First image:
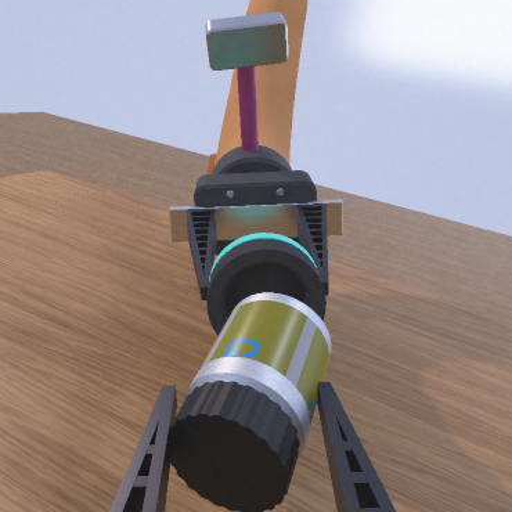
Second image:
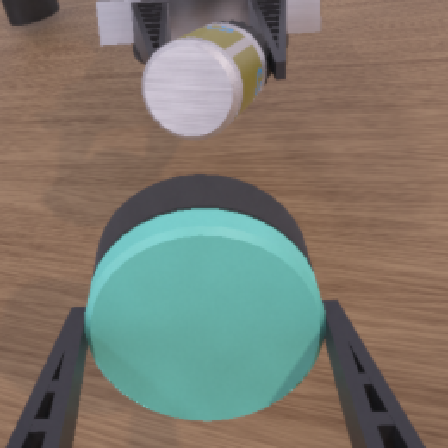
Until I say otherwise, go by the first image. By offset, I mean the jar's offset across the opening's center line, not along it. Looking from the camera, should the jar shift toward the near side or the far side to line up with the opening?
Far side
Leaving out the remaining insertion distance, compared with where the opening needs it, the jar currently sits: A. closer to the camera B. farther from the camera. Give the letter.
A
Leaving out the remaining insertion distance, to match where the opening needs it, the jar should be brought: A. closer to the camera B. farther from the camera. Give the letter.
B
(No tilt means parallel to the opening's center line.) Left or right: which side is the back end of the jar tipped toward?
Left
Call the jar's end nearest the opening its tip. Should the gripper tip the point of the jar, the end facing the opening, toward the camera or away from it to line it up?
Away from it
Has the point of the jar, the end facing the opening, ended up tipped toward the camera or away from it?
Toward the camera
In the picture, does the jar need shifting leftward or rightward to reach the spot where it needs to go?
It needs shifting leftward.
